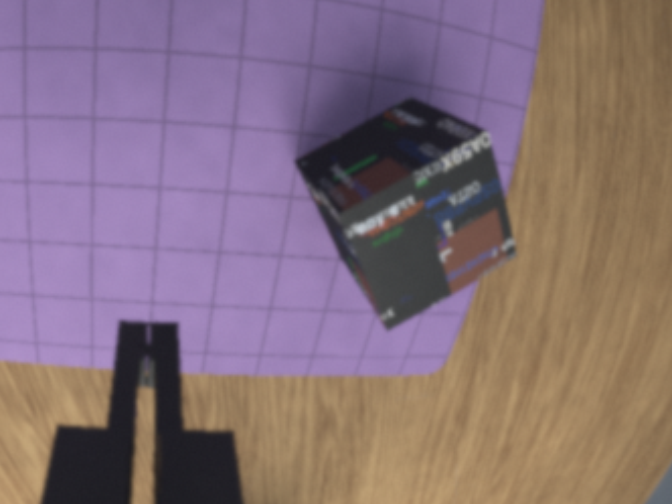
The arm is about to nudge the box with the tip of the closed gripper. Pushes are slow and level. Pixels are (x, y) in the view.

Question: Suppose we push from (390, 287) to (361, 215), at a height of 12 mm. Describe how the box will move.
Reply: It slides, and turns clockwise by about 35° (seen from above).

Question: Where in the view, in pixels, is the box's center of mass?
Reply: (403, 204)

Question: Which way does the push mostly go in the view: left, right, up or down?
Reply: up
